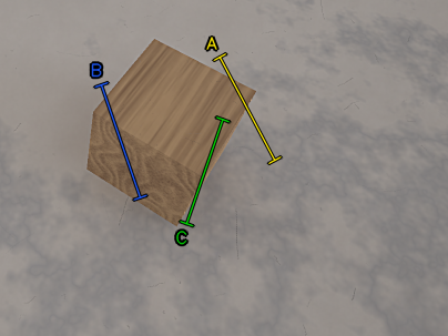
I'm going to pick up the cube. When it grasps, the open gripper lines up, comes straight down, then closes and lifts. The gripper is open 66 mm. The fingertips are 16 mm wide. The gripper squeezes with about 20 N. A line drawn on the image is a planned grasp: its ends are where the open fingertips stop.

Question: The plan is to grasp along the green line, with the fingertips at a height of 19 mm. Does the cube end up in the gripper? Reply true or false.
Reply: true
